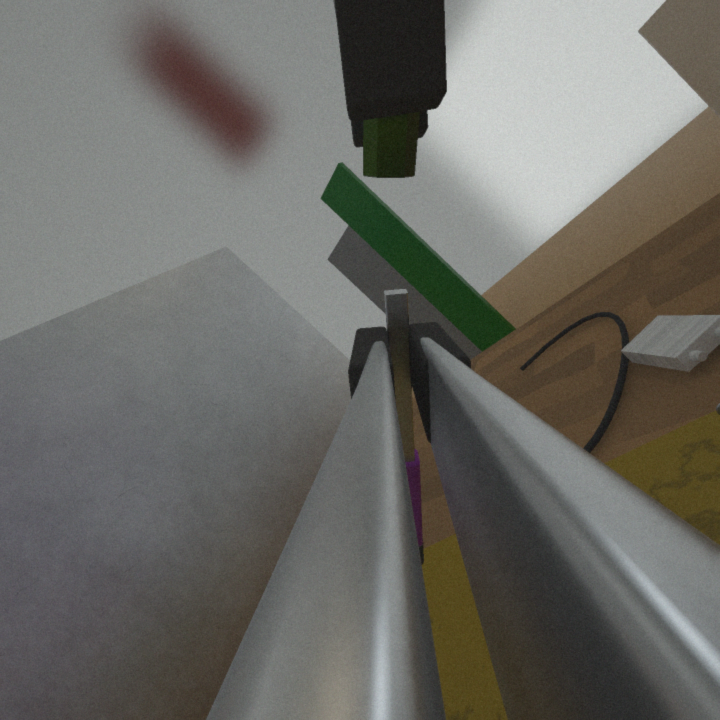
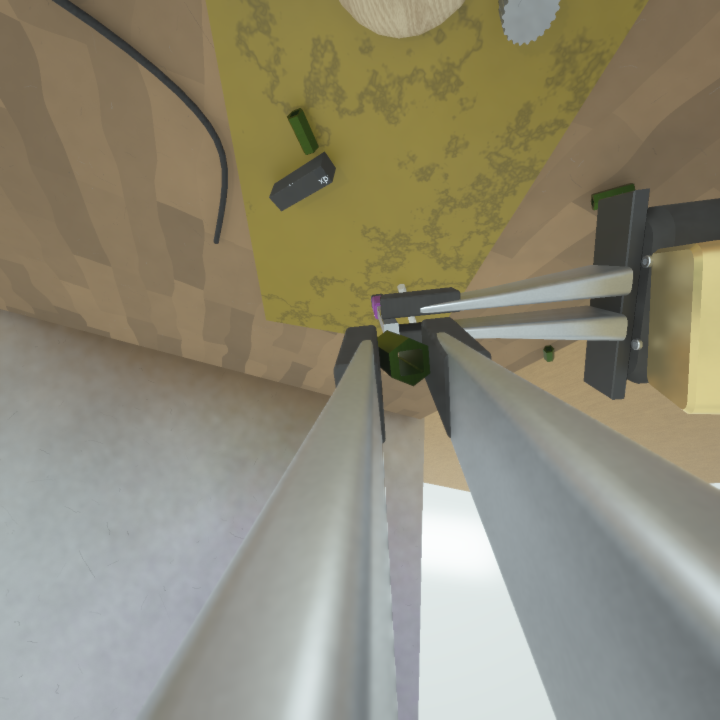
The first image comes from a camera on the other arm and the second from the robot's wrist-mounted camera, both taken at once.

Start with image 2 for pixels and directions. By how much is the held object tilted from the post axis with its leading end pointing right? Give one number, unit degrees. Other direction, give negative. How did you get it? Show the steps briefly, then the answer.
Leading end at (388, 349)
20 mm back along its center line: (405, 358)
If it were straight, that would be at (394, 367)
The difference has a component of 10.2 px right
At about 3.48 px/mm, that's 10.2 / 3.48 = 2.9 mm
Its tail end leans asin(2.9 / 20) = 8° that way, so its leading end points left
=> -8

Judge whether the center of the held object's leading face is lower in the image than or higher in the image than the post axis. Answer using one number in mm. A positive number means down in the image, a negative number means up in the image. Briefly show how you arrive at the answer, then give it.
Leading end at (388, 349), post at (391, 330)
Gap along the axis ≈ 29.4 mm
Pushed straight on, it lands at (382, 331)
Its miss has a component of 0.6 px down in the image
Scale that way ≈ 2.29 px/mm
Offset = 0.6 / 2.29 = 0.3 mm
=> 0.3

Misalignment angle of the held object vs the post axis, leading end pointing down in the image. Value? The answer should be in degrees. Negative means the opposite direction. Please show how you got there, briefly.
Leading end at (388, 349)
20 mm back along its center line: (405, 358)
If it were straight, that would be at (394, 367)
The difference has a component of 8.1 px up in the image
At about 3.33 px/mm, that's 8.1 / 3.33 = 2.4 mm
Its tail end leans asin(2.4 / 20) = 7° that way, so its leading end points down in the image
=> 7

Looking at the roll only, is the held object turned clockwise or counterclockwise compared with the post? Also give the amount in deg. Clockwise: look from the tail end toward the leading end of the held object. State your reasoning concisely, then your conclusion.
Across its leading end, its midline runs from (386, 331) to (390, 367)
Matched to the post, that would run from (386, 331) to (390, 367)
So it's rolled about 0°
=> 0°

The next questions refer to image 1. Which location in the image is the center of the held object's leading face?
(388, 176)

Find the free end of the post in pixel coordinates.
(395, 291)

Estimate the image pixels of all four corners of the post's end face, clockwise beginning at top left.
(383, 290), (405, 288), (408, 293), (384, 295)

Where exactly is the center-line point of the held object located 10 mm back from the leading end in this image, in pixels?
(390, 130)

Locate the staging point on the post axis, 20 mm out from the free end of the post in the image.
(391, 215)

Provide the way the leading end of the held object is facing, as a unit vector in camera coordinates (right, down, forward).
[0.00, 0.85, 0.53]

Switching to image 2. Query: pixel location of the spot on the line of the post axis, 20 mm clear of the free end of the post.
(396, 342)

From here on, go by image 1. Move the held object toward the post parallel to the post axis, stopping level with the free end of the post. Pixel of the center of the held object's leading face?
(395, 289)

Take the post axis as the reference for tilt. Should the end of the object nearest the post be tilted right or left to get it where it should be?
right
